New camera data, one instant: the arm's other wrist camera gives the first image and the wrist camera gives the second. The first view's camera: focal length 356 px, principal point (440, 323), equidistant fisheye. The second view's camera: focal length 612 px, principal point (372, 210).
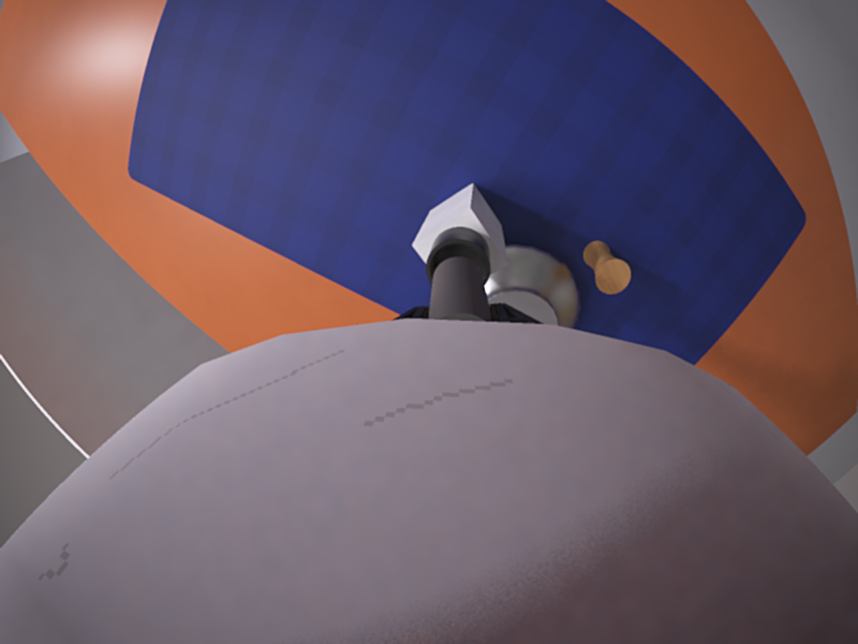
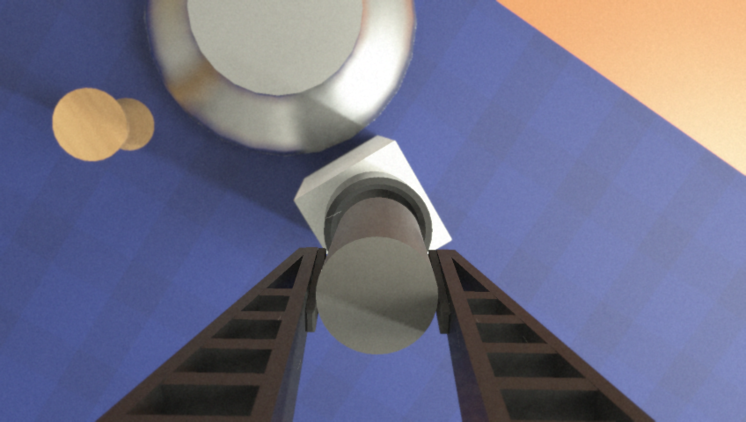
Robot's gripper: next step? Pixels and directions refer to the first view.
Swing the held peg's back end 4° to the left and 2° further from the camera, pivoting on its tip. Move the held peg 0.10 cm to the left. Then push it straight in.
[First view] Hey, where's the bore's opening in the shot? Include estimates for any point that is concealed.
(457, 269)
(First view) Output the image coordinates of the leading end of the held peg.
(458, 280)
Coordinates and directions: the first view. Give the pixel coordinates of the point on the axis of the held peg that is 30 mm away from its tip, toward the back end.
(459, 311)
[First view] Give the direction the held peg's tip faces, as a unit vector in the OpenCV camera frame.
[0.03, -0.51, 0.86]
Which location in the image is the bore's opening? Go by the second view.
(378, 231)
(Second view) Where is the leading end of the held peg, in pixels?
(378, 239)
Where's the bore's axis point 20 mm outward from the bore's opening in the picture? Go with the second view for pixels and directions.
(383, 244)
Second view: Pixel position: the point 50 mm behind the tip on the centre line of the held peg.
(376, 292)
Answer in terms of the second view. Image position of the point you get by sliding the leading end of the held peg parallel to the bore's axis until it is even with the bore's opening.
(375, 231)
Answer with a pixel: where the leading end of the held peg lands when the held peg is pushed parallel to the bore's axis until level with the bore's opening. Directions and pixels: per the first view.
(459, 269)
